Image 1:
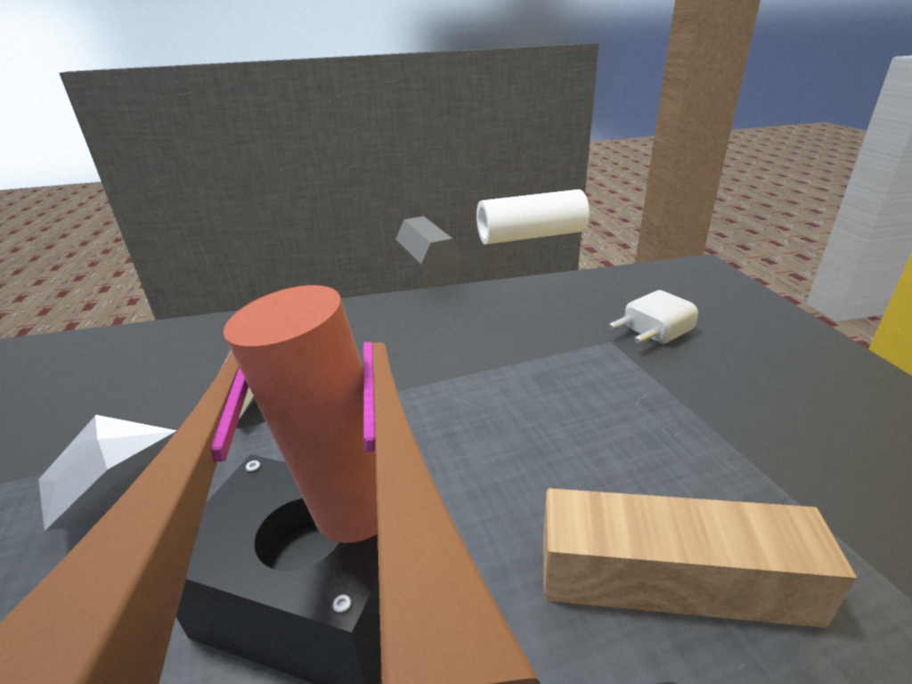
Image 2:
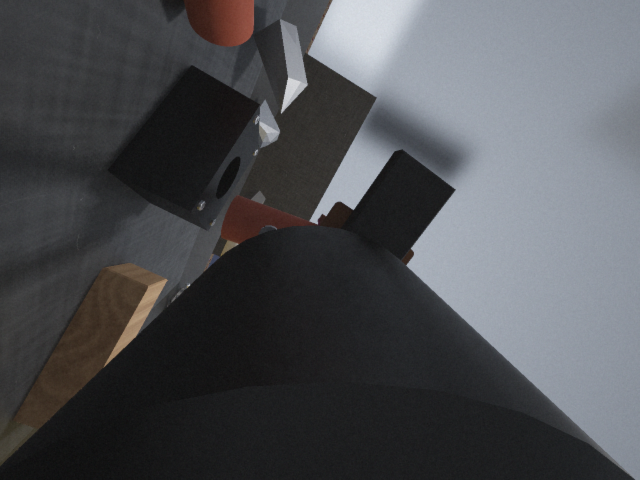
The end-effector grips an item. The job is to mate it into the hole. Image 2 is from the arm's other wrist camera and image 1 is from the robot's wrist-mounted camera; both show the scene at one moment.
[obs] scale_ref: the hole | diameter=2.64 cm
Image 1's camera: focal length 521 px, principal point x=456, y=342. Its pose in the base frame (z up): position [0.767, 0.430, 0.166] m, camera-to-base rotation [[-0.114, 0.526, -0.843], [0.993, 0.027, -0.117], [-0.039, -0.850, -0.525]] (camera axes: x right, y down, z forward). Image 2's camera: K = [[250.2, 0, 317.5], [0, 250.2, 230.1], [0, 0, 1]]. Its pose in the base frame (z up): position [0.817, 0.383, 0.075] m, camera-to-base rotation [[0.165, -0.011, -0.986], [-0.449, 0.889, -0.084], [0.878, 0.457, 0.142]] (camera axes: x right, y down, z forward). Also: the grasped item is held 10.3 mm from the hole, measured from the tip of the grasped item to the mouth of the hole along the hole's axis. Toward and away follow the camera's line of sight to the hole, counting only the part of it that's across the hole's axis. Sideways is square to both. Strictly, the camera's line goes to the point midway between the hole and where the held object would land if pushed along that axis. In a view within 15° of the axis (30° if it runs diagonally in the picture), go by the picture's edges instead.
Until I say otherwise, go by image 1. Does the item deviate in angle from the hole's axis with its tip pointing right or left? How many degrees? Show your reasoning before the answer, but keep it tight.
Tip at x=359, y=503
50 mm back along its center line: x=303, y=364
If it were straight, that would be at x=331, y=359
The difference has a component of 27.5 px left
At about 4.32 px/mm, that's 27.5 / 4.32 = 6.4 mm
Its rear end leans asin(6.4 / 50) = 7° that way, so its tip points right
Answer: Right, 7°
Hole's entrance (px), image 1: x=300, y=531
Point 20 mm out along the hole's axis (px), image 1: x=286, y=484
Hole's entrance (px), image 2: x=228, y=177
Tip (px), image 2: x=230, y=216
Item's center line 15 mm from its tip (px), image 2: x=256, y=225
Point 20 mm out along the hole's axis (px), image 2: x=261, y=194
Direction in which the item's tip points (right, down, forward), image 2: [-0.93, -0.34, -0.12]
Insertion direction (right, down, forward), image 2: [-0.88, -0.46, -0.14]
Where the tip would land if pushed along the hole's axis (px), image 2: x=213, y=208
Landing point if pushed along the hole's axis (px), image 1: x=364, y=527
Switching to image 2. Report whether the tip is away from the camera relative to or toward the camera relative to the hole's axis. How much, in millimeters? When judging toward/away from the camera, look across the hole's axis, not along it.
Away, 2.5 mm
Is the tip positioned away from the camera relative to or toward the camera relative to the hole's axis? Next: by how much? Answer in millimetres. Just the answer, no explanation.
Away, 2.5 mm
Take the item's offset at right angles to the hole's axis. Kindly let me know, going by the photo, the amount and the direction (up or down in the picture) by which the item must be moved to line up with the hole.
Up, 19.0 mm
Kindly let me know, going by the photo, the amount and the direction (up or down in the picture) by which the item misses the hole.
Down, 19.0 mm
